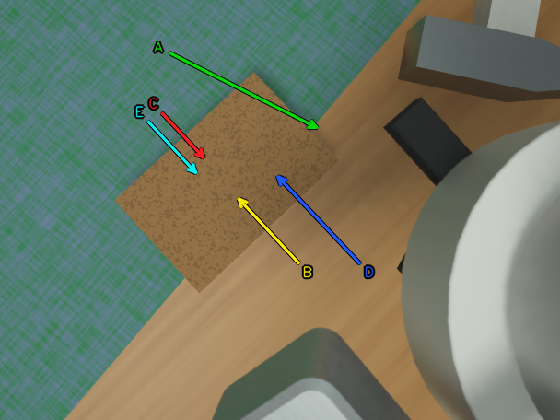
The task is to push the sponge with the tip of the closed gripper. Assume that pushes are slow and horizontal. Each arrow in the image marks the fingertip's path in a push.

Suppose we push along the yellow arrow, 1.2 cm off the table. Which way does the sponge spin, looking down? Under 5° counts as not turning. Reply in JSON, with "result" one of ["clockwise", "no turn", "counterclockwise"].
{"result": "no turn"}
